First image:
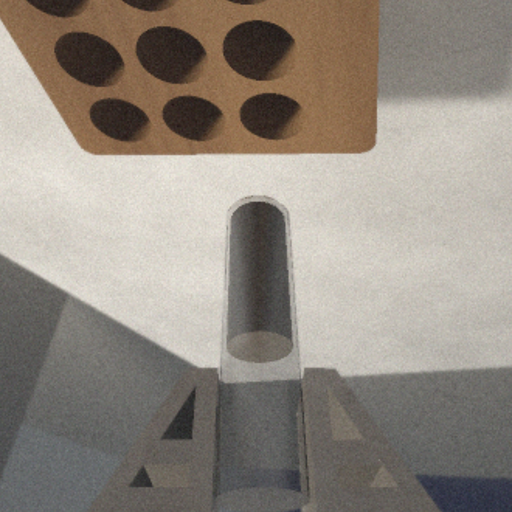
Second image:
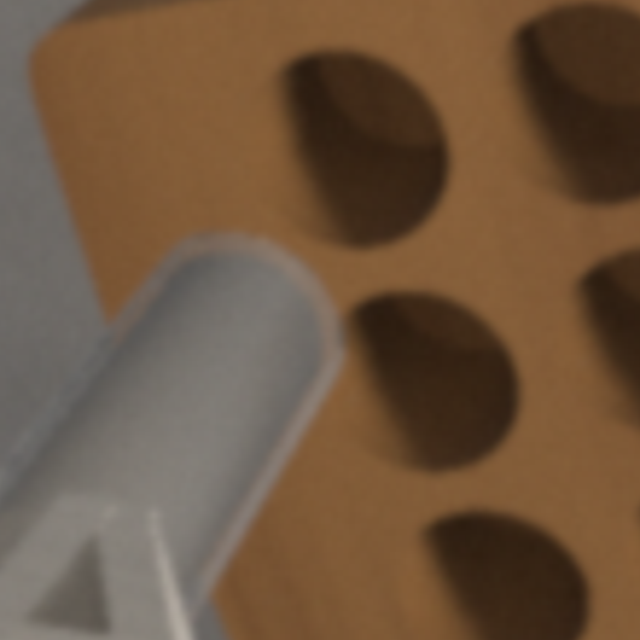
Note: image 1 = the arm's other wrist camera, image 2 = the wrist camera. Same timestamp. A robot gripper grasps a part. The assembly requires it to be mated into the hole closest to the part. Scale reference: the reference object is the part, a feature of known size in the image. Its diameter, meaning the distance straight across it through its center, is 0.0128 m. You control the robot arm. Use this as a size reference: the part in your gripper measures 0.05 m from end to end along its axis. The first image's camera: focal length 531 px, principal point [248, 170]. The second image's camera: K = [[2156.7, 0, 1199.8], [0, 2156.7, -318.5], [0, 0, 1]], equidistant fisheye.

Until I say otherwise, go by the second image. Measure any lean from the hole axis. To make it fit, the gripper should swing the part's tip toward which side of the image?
Left
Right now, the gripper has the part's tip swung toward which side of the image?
Right
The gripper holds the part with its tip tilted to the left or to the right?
The tip is tilted to the right.
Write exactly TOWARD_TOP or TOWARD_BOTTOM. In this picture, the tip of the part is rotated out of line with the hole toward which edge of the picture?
TOWARD_TOP
